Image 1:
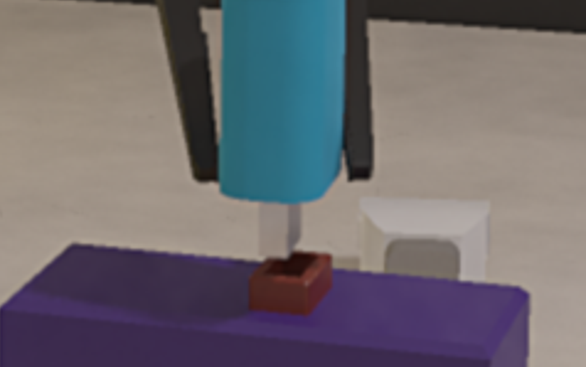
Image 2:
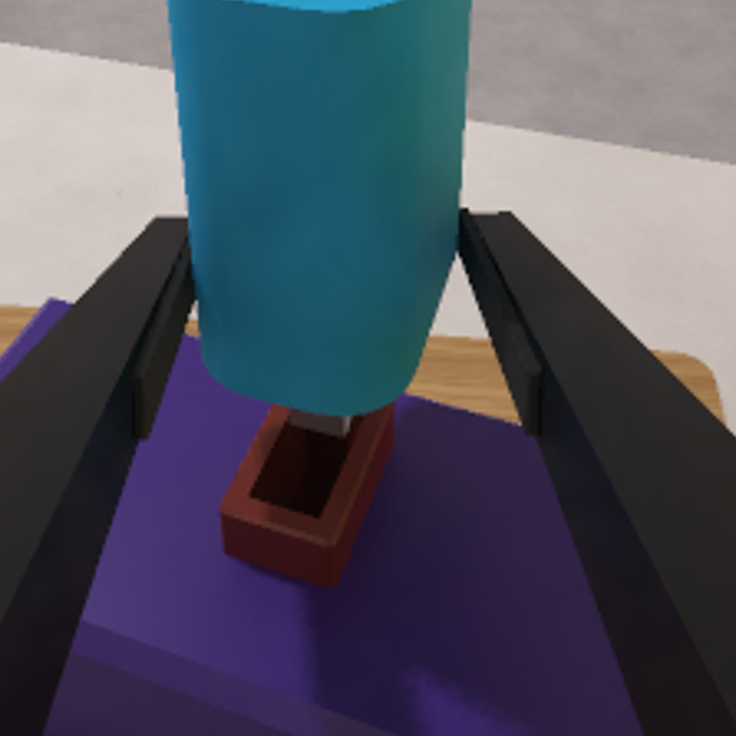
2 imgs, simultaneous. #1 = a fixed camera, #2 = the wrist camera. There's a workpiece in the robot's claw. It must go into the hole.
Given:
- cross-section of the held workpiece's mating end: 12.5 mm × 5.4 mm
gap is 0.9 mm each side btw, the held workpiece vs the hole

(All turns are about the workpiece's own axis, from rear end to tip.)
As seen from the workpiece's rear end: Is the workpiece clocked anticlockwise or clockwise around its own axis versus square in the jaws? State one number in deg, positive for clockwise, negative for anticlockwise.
+18

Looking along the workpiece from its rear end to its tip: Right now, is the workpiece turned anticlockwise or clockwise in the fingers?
clockwise

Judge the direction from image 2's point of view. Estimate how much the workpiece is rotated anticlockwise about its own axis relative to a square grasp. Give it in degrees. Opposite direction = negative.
-18

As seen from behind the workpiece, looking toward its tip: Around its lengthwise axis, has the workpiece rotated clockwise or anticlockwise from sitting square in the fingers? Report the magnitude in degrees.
18 deg clockwise
